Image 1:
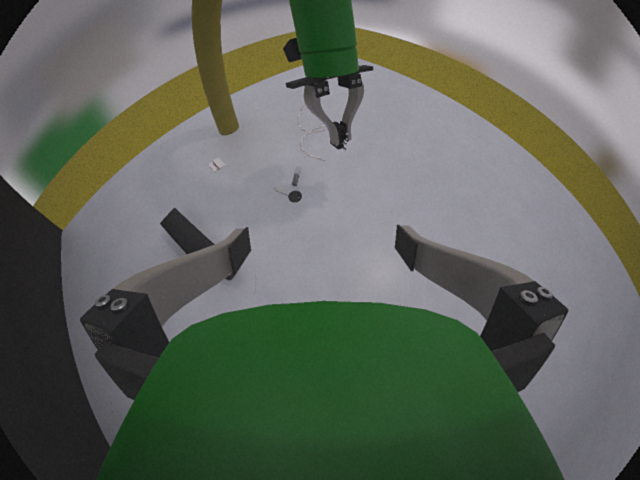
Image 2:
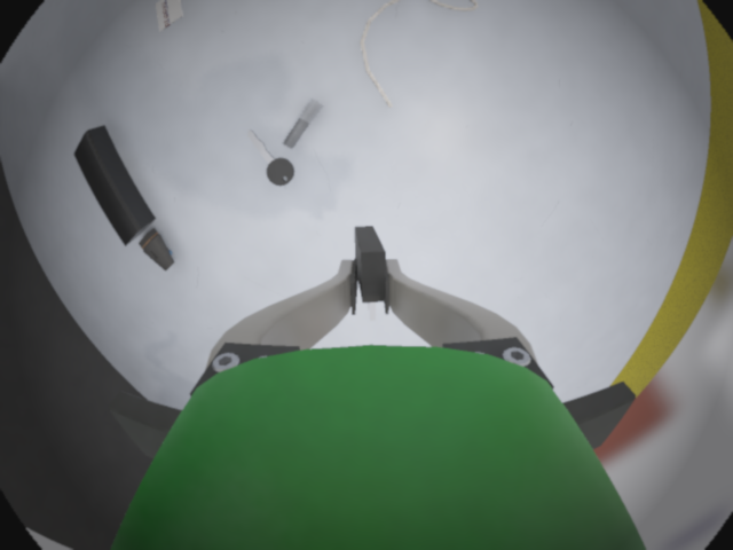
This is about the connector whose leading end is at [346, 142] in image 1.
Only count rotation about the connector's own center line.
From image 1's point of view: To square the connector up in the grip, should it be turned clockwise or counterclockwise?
counterclockwise

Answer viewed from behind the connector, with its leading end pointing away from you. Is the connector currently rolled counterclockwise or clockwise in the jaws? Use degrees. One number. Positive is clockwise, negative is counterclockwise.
-6.7

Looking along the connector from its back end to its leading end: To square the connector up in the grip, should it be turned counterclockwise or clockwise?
clockwise

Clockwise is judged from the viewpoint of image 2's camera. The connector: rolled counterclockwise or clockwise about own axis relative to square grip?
counterclockwise
